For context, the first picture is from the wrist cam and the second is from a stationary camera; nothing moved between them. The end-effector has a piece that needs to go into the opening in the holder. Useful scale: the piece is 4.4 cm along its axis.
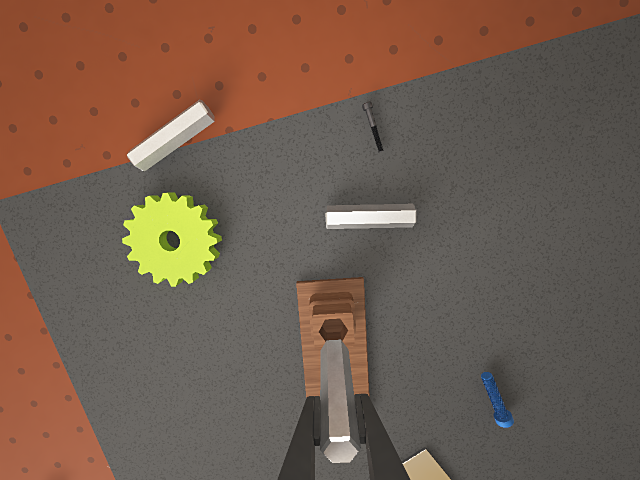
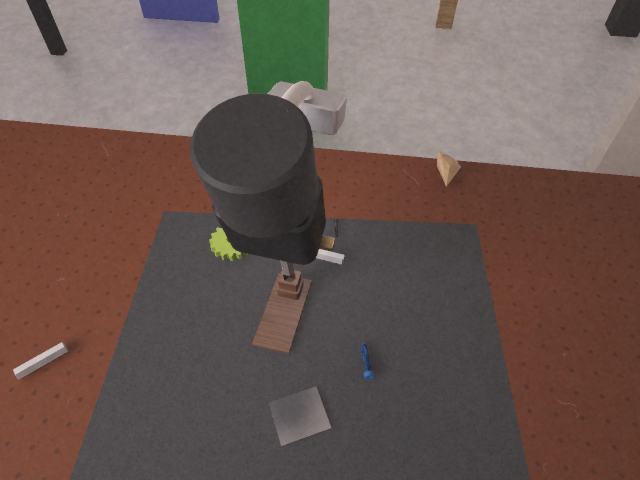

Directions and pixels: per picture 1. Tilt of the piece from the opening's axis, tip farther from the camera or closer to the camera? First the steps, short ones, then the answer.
Tip at [334, 348]
30 mm back along its center line: [338, 409]
If it were straight, that would be at [337, 396]
The difference has a component of 14.2 px farther from the camera
At about 2.71 px/mm, that's 14.2 / 2.71 = 5.2 mm
Its rear end leans asin(5.2 / 30) = 10° that way, so its tip points closer to the camera
So: Closer
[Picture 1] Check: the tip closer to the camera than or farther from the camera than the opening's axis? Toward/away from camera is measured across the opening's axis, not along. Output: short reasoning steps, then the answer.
Picture 1: tip at [334, 348], opening at [333, 331]
Picture 2: tip at [288, 270], opening at [289, 276]
Let g be the gap along the axis, d the offset away from picture 1's camera, and s the offset to the right in picture 1
s ≈ -0.2 mm
In picture 1 it looks 7.2 mm out along the axis: 0.45 g + 0.89 d = 7.2
In picture 2 it looks 5.5 mm out along the axis: 0.57 g - 0.77 d - 0.28 s = 5.5
Solving: g = 12.2 mm, d = 1.9 mm
So: Farther
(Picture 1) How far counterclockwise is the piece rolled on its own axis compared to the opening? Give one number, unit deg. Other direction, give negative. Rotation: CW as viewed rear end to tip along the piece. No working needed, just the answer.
0
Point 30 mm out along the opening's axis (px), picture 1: [336, 369]
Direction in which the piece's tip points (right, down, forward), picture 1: [0.00, -0.34, 0.94]
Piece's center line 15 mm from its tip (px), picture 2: [286, 263]
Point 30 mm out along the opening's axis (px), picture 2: [288, 257]
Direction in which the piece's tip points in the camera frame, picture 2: [0.05, 0.50, 0.86]
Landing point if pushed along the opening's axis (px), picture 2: [288, 278]
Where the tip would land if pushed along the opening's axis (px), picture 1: [333, 335]
